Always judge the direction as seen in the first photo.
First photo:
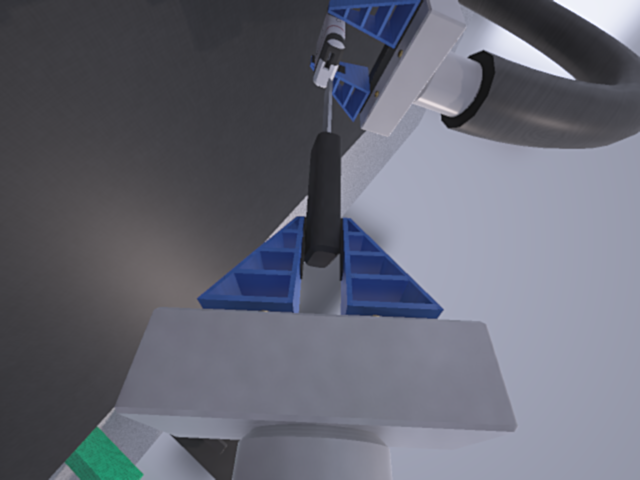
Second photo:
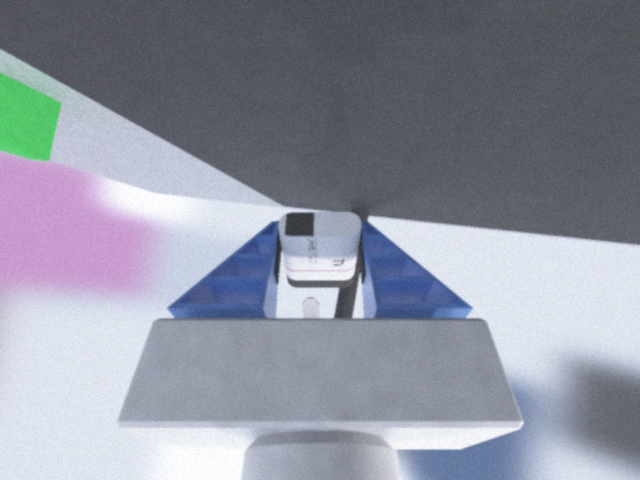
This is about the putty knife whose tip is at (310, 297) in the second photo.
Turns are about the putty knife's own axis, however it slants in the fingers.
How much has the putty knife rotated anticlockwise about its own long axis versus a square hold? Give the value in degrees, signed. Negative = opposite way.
-17
